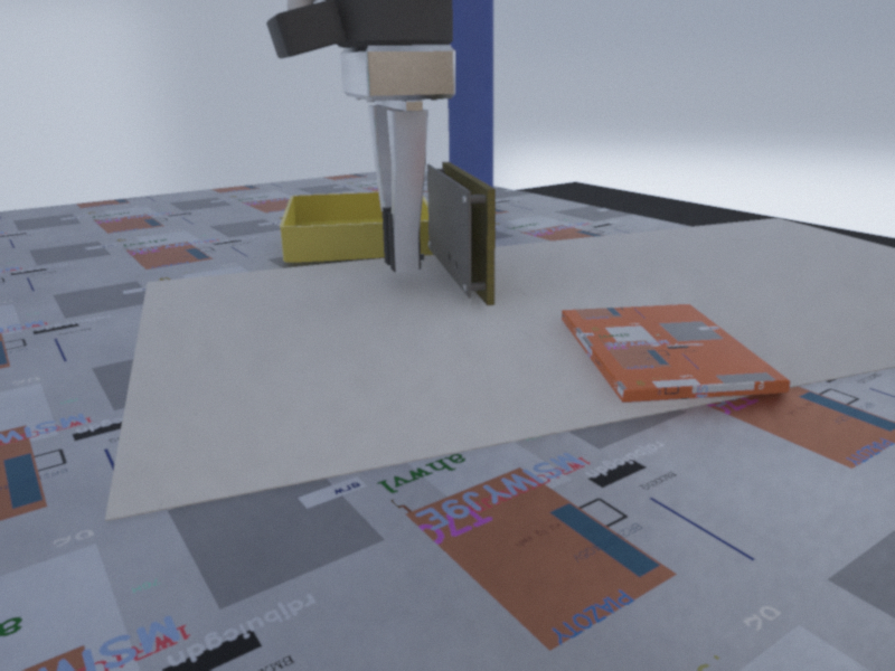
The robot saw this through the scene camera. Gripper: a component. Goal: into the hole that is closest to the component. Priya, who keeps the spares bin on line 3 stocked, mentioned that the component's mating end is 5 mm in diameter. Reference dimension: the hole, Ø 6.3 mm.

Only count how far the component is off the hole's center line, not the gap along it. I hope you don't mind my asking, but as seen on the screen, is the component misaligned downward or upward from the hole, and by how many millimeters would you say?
Upward, 1 mm

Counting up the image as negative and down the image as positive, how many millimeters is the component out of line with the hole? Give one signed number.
-1 mm

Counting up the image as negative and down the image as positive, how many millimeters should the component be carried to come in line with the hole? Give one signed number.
+1 mm
